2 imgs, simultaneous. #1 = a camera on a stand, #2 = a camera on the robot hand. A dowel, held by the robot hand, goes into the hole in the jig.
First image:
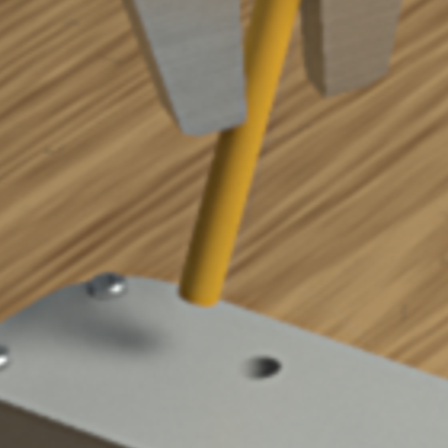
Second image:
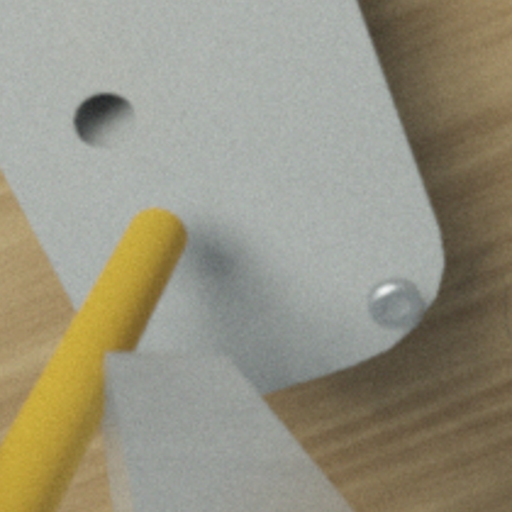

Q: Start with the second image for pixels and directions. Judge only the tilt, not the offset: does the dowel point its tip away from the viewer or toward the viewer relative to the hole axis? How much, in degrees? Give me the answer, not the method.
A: 8.7° away
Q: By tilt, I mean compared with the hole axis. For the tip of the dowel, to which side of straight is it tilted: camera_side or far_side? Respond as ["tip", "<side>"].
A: ["tip", "far_side"]
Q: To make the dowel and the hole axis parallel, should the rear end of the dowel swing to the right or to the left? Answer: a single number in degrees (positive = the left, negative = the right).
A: -15.2
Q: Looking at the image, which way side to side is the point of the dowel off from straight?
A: Right
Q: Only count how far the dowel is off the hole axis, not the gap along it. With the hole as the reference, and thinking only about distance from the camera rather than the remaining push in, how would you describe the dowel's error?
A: Further from the camera than the target
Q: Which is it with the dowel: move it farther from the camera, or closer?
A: Move it closer to the camera, 6.7 mm.
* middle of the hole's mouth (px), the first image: (258, 367)
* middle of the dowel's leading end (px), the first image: (197, 295)
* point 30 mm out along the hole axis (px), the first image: (240, 134)
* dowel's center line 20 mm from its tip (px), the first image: (238, 143)
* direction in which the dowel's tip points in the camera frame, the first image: [-0.28, 0.86, 0.42]
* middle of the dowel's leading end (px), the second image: (157, 235)
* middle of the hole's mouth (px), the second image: (105, 121)
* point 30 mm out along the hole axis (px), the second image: (119, 335)
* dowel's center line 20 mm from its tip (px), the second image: (94, 354)
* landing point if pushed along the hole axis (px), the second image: (152, 187)
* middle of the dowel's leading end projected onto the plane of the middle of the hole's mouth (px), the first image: (202, 354)
